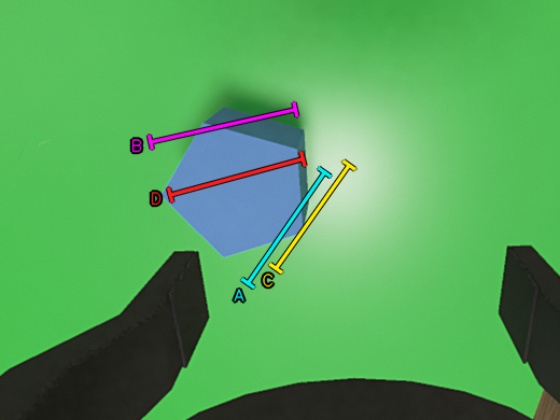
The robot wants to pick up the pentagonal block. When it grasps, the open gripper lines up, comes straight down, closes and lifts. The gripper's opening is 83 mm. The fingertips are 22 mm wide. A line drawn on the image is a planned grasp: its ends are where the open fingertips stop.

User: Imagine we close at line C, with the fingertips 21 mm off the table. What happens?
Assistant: It slips out as the fingers close.
